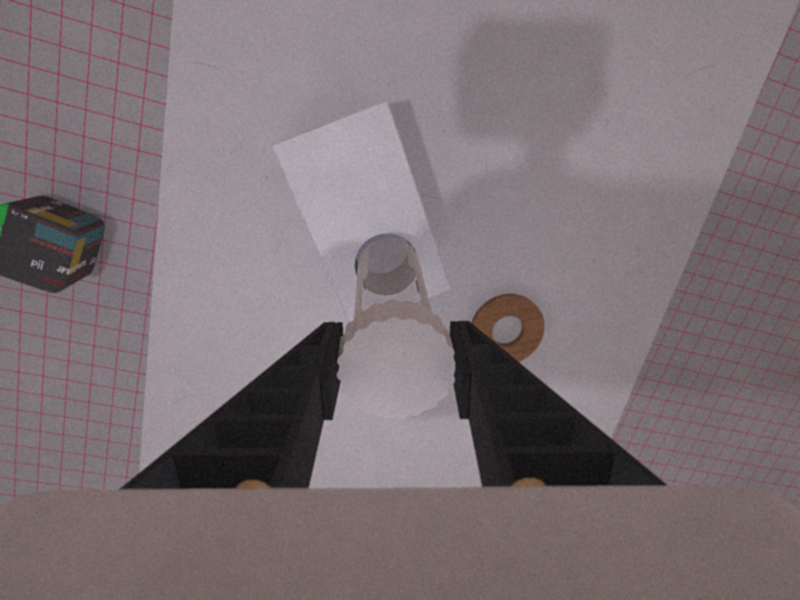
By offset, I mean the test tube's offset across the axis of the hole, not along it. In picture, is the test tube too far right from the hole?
Yes

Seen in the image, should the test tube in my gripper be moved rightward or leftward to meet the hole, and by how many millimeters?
Leftward, 0.6 mm

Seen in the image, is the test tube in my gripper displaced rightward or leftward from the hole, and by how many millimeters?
Rightward, 0.6 mm

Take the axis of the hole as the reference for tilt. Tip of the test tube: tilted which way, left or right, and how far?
5° to the right

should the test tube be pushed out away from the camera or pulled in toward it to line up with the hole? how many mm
pushed out away from the camera, 1.6 mm

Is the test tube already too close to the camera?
Yes

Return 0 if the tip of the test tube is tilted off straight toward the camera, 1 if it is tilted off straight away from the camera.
0
